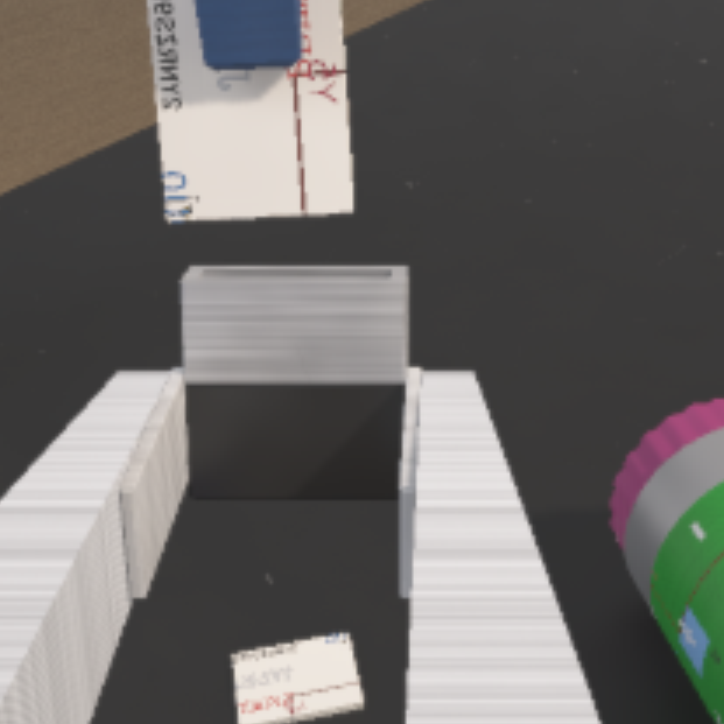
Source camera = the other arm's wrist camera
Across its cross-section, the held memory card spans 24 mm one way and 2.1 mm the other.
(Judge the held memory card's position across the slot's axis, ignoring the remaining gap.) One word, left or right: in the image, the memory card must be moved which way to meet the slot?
right

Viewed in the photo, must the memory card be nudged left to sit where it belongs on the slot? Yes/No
No

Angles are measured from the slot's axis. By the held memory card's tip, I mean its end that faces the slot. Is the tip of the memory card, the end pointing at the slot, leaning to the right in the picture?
Yes

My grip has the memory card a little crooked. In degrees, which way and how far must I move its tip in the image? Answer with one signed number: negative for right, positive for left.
2.7°
